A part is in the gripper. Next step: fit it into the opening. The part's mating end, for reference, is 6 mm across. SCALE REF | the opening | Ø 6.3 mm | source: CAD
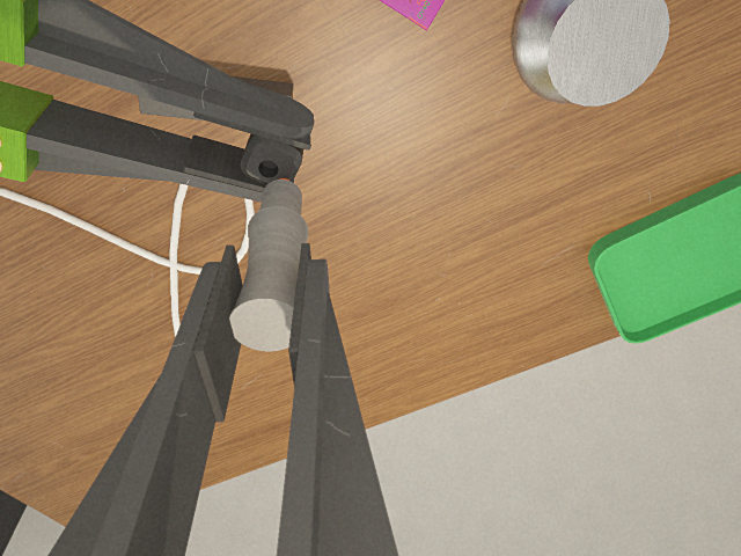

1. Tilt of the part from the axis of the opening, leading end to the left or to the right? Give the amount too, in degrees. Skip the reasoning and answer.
Left, 2°
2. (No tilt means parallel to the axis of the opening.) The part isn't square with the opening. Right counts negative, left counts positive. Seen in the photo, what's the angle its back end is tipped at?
-2°
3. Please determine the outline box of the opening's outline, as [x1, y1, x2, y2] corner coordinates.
[258, 160, 278, 177]
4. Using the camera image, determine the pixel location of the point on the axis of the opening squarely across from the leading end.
(268, 170)
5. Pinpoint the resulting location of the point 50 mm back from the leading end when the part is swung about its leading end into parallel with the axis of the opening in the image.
(265, 285)
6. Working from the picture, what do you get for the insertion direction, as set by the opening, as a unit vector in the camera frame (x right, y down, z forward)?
[-0.04, -0.63, 0.77]
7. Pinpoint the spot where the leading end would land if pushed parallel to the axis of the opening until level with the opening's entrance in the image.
(284, 184)
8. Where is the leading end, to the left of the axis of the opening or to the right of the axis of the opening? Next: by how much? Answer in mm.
Right, 5.8 mm
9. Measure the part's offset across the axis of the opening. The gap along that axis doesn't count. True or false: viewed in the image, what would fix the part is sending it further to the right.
False
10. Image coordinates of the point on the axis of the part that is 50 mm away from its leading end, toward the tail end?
(271, 288)
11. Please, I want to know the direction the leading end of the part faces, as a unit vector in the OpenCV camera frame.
[-0.06, -0.65, 0.76]
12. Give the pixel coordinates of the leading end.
(283, 186)
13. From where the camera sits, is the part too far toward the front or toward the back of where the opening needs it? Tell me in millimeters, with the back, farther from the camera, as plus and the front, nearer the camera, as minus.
+4.2 mm
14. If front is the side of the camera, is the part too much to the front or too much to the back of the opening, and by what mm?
Too much to the back, 4.2 mm.
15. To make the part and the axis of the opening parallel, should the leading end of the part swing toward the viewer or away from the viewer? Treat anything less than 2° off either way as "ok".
ok
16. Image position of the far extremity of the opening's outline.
(266, 177)
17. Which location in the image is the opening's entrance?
(268, 169)
